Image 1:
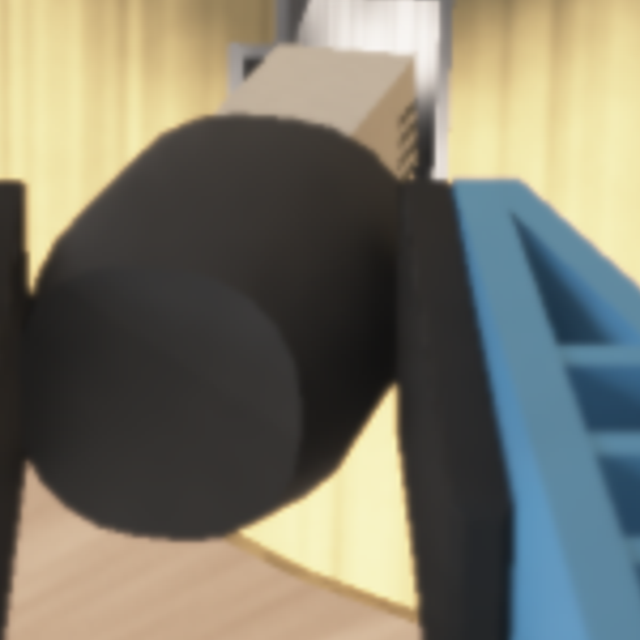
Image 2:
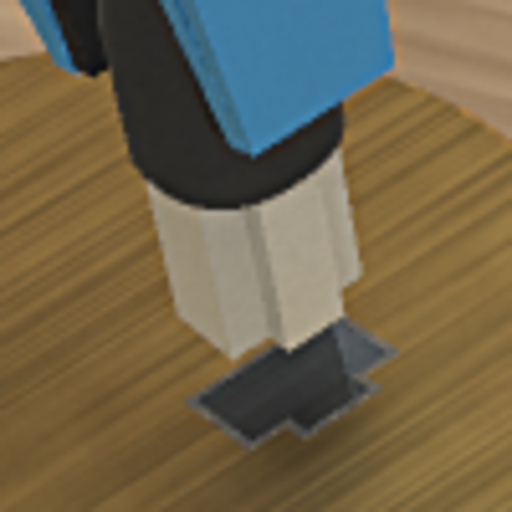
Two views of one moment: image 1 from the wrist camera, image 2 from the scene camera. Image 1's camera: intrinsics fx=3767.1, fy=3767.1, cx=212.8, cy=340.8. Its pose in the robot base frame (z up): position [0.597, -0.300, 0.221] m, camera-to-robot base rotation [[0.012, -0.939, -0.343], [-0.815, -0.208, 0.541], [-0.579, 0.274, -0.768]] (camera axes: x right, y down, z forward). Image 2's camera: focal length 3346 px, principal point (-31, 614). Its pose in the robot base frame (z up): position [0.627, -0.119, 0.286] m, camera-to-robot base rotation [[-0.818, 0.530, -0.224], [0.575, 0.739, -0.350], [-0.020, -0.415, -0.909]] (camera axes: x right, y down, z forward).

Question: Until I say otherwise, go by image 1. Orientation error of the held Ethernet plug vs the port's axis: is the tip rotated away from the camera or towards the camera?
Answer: Towards
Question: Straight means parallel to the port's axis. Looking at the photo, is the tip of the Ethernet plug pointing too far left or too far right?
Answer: It's pointing too far right.
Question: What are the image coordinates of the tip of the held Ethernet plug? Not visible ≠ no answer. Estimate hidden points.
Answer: (347, 166)
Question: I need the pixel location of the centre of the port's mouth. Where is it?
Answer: (360, 118)
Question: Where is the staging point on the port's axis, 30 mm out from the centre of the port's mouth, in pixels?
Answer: (300, 323)
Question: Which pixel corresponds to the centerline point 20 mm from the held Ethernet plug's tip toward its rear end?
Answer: (239, 301)
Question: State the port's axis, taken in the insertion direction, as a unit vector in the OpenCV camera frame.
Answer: [0.12, -0.34, 0.93]
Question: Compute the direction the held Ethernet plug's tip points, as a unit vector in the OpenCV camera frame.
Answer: [0.26, -0.33, 0.91]
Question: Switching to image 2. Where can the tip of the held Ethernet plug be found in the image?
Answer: (270, 297)
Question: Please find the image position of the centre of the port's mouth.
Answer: (291, 377)
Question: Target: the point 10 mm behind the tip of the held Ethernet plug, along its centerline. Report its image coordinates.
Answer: (248, 194)
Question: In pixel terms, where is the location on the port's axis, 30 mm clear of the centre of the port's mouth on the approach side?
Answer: (188, 35)
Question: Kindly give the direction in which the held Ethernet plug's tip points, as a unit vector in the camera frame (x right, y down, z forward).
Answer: [0.22, 0.65, 0.73]
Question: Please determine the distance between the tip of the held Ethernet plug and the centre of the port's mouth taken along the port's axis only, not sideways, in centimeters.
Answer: 0.7
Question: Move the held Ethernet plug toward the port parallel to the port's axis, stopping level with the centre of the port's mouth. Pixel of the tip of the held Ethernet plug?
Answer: (293, 375)
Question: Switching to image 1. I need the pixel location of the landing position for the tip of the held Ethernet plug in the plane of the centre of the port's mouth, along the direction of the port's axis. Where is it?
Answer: (360, 122)
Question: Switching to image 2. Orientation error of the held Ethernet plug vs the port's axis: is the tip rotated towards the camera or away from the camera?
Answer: Away
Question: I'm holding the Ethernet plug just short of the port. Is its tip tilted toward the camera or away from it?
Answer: Away from the camera.
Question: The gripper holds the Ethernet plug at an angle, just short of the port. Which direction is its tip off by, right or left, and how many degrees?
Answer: Left, 4 degrees
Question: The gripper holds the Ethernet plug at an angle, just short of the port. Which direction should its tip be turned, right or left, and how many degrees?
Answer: Right, 4 degrees
